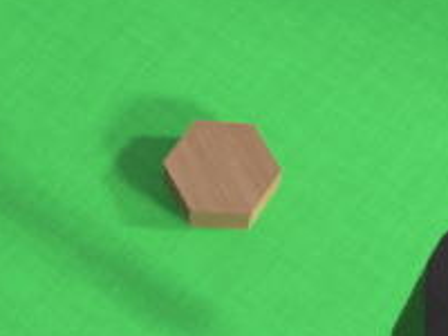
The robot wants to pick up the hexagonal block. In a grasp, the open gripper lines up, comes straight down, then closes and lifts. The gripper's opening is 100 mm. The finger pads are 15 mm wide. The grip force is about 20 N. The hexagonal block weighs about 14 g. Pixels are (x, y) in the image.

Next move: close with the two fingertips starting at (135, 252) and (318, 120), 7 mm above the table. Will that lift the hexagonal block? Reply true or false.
true
